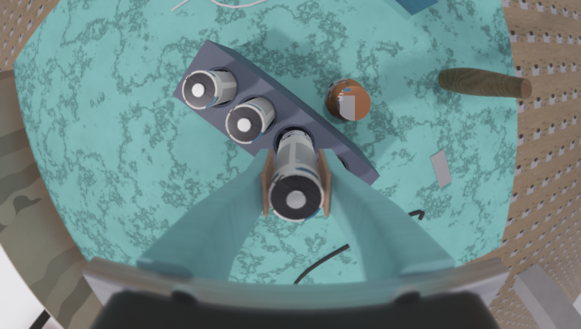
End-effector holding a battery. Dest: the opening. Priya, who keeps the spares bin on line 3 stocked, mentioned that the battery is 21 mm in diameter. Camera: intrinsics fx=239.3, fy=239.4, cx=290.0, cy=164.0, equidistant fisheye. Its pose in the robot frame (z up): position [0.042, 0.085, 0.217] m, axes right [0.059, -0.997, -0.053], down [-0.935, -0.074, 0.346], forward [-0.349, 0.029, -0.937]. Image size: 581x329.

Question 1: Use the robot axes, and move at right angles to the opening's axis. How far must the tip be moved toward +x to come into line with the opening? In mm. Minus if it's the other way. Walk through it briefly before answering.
Move to the right ≈ -1.3 mm, along [-0.06, -1.00, 0.00]
Move away from the viewer ≈ 0.2 mm, along [-1.00, 0.06, 0.00]
x: -1.3 × -0.06 + 0.2 × -1.0 = -0.1 mm
Answer: -0.1
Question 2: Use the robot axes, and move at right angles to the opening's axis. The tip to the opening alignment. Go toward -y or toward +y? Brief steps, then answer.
Move to the right ≈ -1.3 mm, along [-0.06, -1.00, 0.00]
Move away from the viewer ≈ 0.2 mm, along [-1.00, 0.06, 0.00]
y: -1.3 × -1.0 + 0.2 × 0.06 = 1.3 mm
Answer: +y
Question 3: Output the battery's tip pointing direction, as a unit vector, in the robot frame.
[0.00, 0.03, -1.00]
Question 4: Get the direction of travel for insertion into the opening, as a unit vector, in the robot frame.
[0.00, 0.00, -1.00]
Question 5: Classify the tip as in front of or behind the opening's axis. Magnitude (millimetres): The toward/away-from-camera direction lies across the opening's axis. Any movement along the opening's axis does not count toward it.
in front, 0.2 mm
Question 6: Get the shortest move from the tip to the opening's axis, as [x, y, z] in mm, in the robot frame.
[-0.1, 1.4, 0.0]
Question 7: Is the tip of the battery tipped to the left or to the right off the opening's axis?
left
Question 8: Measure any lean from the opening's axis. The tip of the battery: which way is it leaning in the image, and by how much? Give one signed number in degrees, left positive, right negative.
2°
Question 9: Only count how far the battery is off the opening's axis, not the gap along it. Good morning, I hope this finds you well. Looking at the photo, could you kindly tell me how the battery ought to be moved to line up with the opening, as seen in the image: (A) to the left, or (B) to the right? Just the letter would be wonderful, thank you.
A
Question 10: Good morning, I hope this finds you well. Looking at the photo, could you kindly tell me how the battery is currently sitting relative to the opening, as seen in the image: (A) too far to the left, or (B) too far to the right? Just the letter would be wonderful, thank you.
B
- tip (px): (295, 146)
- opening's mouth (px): (294, 144)
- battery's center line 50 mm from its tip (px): (296, 177)
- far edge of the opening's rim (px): (291, 161)
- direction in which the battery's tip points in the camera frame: [0.02, -0.35, 0.94]
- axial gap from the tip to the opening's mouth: 3.5 mm
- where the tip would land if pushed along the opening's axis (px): (296, 144)
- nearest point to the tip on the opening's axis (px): (293, 146)
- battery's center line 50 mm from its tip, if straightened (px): (292, 176)
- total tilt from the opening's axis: 2 degrees
